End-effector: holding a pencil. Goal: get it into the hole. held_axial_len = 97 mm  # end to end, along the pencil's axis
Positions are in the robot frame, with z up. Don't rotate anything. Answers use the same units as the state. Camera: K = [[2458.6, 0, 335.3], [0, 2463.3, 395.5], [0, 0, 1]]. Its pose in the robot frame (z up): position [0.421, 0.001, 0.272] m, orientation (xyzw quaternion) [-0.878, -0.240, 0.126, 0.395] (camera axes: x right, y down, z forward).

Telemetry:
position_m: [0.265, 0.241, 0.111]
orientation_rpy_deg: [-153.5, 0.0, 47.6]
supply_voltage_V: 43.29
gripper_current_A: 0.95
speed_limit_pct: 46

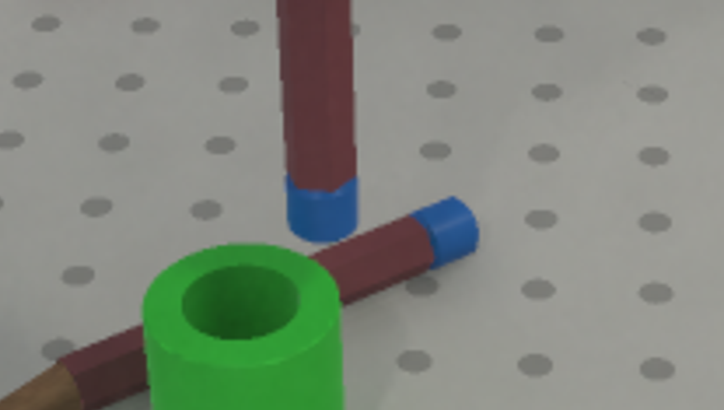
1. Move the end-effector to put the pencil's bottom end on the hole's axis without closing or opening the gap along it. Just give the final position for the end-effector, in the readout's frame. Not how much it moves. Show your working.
Now at [0.265, 0.241, 0.111]
Move by [-0.008, -0.011, 0.000]
x: 0.265 - 0.008 = 0.257
y: 0.241 - 0.011 = 0.230
z: 0.111 + 0.000 = 0.111
=> [0.257, 0.230, 0.111]
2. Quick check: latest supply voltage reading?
43.29 V
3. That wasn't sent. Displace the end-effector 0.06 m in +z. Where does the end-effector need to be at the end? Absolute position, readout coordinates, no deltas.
[0.265, 0.241, 0.171]
